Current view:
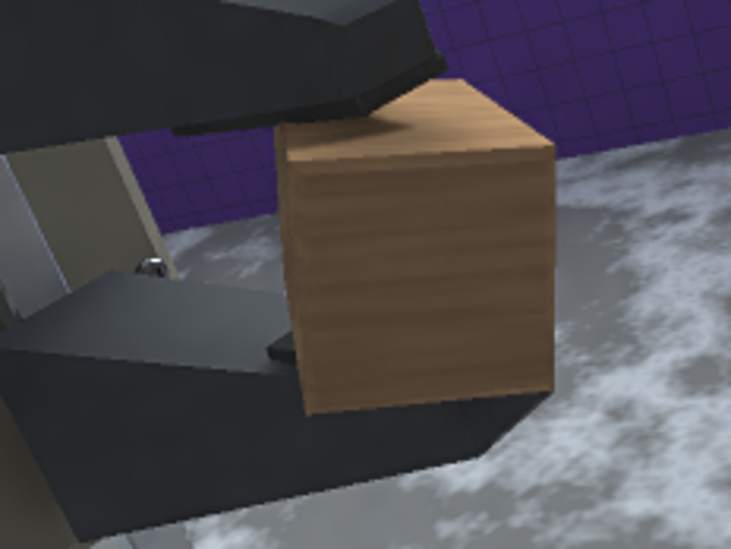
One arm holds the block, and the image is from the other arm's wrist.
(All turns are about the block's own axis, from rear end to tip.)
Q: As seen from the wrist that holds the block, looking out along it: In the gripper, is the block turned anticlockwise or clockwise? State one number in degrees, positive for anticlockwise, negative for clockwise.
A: 18

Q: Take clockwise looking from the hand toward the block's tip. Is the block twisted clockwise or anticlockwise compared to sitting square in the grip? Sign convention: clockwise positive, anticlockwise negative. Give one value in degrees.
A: -18
